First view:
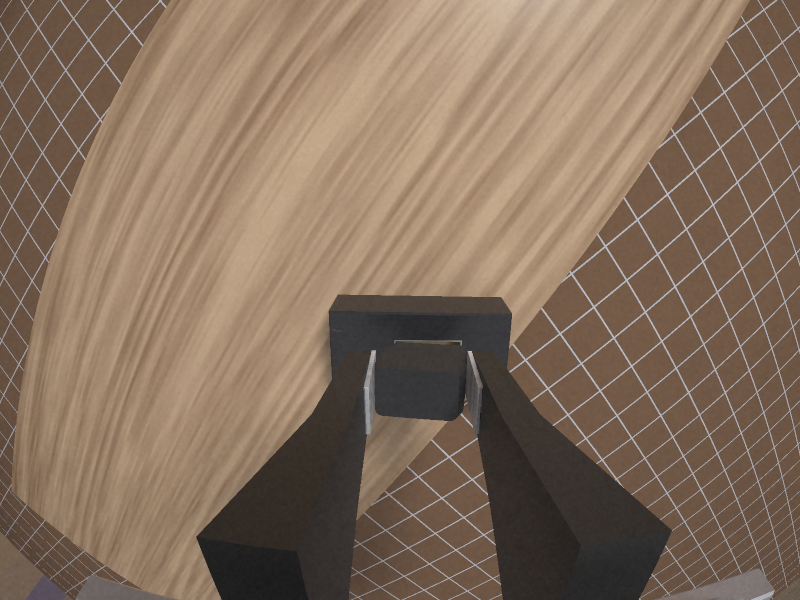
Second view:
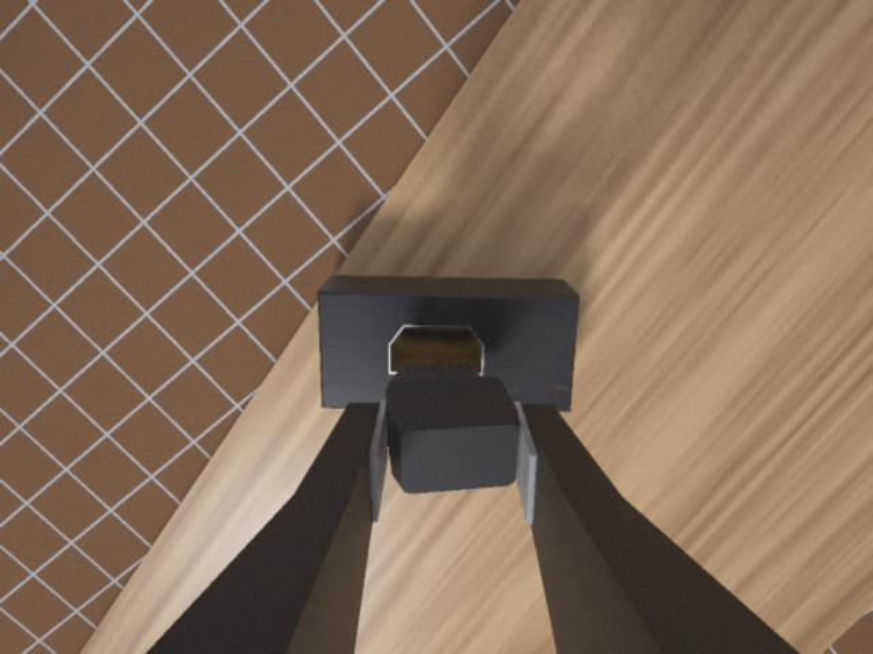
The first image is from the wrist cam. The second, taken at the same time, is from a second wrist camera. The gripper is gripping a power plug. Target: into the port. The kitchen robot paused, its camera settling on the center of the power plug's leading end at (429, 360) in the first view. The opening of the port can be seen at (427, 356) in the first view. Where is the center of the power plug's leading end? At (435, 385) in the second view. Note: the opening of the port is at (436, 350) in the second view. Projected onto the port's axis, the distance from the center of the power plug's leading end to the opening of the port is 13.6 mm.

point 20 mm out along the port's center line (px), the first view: (429, 380)
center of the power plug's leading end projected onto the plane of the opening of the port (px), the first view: (428, 345)
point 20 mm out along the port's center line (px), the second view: (436, 376)
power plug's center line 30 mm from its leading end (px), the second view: (458, 453)
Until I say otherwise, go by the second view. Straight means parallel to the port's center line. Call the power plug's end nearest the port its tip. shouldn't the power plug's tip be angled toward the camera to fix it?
no
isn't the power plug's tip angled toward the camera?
yes
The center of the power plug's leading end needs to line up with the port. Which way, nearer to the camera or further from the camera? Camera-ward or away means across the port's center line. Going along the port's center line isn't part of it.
nearer
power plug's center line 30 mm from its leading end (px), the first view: (417, 392)
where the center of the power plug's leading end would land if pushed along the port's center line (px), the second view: (435, 367)
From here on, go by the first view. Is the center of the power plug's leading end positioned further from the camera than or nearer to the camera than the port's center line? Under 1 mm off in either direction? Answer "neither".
nearer
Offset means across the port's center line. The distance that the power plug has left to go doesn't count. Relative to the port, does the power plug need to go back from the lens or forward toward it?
Back from the lens, 4.7 mm.
